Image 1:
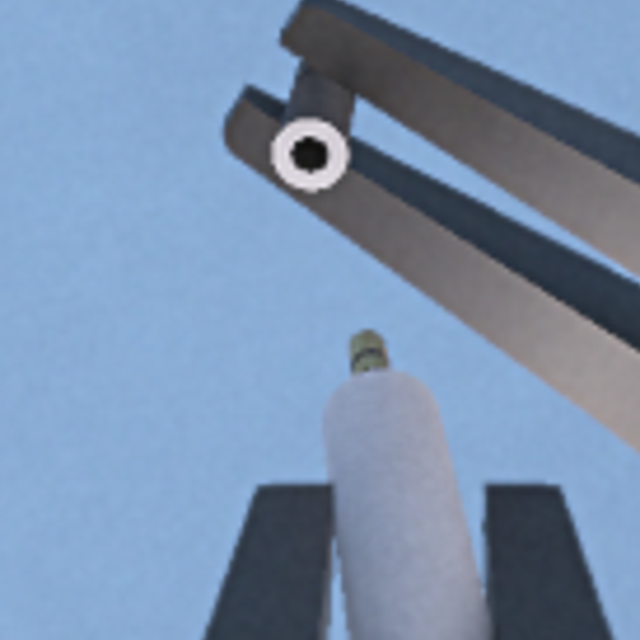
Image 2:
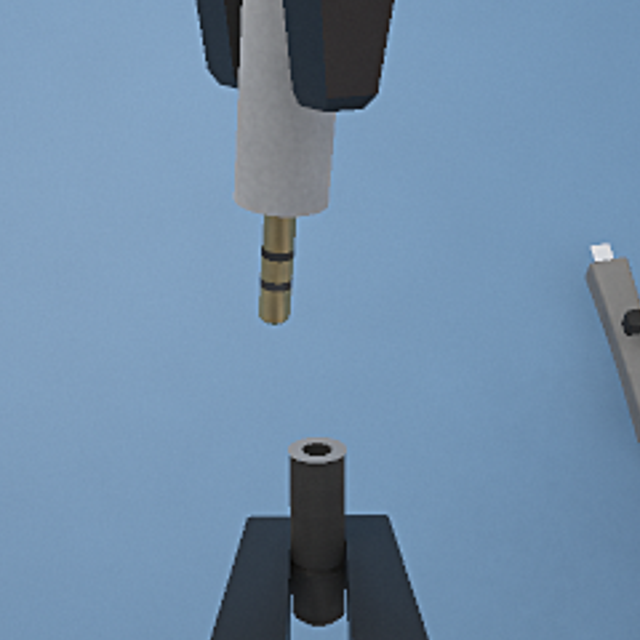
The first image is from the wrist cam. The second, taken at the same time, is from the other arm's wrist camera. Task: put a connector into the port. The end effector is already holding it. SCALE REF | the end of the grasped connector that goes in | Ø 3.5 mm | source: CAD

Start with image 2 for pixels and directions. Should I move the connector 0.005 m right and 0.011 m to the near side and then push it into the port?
No. That move goes the wrong way. Tilt the connector's rear end 5° left and 7° to the far side, pivoting on its leading end. Shift the connector 0.005 m right and 0.011 m to the far side. Then guide it straight in.
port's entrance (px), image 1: (310,154)
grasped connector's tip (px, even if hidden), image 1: (366,344)
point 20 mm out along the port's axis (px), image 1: (290,239)
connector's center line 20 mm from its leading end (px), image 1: (387,460)
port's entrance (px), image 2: (317,449)
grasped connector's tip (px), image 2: (273,320)
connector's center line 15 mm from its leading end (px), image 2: (281,191)
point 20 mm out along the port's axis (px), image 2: (315,298)
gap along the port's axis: 0.021 m
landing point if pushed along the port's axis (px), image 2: (277,490)
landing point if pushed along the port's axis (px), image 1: (378,246)
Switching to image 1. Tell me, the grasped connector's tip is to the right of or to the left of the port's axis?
right
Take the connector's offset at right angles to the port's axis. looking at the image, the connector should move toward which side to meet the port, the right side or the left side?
the left side
